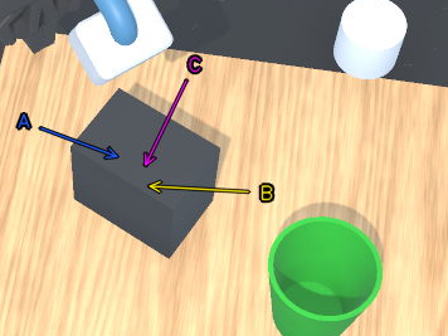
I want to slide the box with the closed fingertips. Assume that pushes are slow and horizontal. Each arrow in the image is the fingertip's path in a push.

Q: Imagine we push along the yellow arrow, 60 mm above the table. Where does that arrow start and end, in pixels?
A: From [248, 191] to [150, 186]

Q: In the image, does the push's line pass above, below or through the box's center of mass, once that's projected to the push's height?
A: Below it

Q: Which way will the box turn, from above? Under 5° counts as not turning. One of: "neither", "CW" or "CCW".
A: CW
